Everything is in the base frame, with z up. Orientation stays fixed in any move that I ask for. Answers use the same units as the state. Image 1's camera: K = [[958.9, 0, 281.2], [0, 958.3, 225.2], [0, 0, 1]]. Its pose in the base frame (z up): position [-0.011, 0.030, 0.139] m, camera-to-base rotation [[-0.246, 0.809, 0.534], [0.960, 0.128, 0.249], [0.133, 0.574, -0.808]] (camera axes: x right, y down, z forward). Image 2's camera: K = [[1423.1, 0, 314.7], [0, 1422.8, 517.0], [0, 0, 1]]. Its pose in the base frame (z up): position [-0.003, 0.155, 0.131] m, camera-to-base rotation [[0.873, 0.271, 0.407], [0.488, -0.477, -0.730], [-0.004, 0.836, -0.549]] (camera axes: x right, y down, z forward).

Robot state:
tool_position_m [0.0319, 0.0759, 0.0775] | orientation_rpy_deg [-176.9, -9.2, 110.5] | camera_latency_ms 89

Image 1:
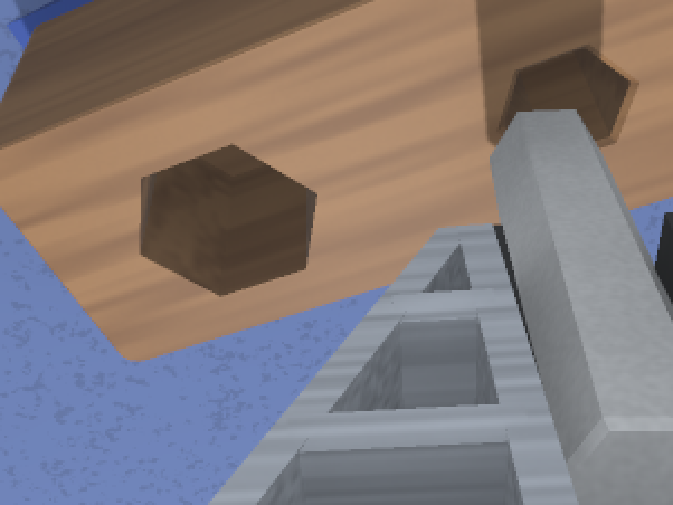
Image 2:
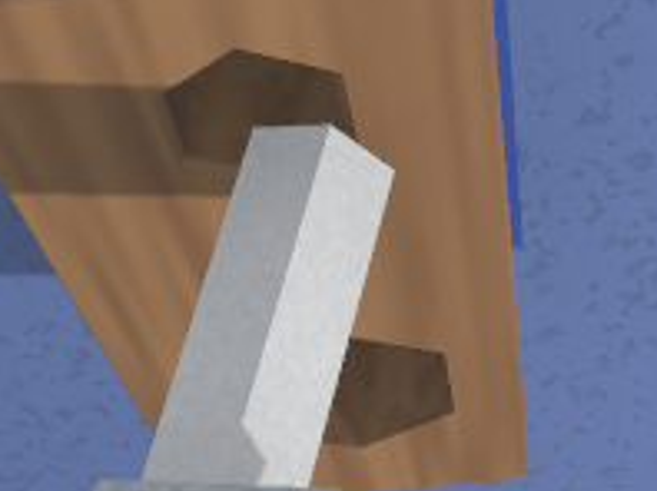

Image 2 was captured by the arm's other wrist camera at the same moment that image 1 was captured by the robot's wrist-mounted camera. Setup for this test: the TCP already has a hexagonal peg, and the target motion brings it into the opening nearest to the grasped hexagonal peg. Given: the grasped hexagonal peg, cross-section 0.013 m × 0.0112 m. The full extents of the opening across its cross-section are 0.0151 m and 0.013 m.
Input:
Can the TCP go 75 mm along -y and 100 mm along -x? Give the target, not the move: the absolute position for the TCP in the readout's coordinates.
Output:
[-0.0681, 0.0009, 0.0775]

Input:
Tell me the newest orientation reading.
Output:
[-176.9, -9.2, 110.5]

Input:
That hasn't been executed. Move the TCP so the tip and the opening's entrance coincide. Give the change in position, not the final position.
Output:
[-0.0059, 0.0007, -0.0010]
